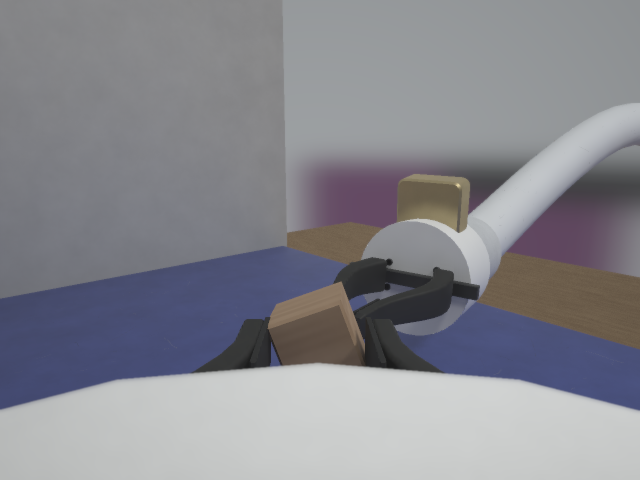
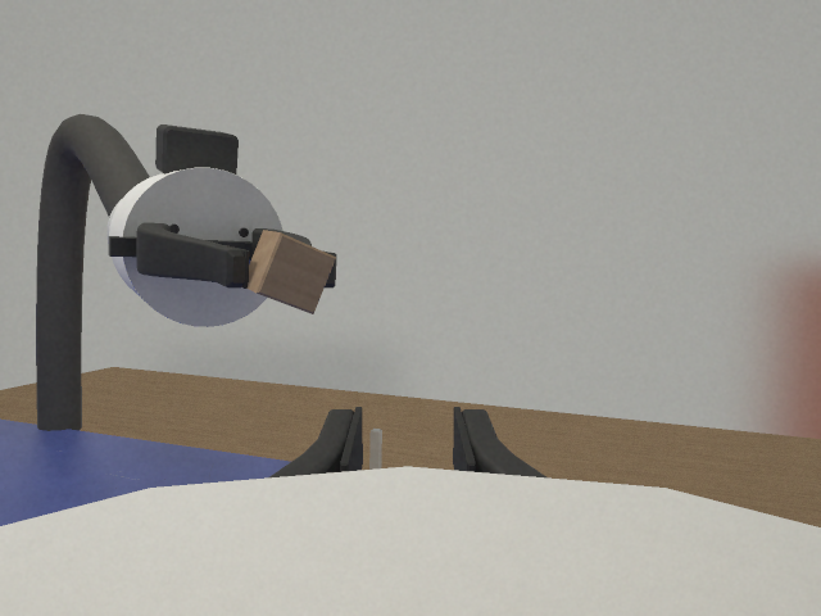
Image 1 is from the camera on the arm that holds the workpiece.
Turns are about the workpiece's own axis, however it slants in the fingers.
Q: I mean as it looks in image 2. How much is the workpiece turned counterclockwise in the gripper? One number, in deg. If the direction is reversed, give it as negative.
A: -21
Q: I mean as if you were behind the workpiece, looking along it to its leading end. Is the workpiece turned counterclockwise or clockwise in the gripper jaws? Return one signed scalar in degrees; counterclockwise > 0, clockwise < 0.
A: 21
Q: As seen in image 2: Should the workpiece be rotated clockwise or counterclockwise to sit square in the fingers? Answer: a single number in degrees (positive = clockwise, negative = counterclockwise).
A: -21
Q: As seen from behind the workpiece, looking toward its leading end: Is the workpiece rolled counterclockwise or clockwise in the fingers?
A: Counterclockwise
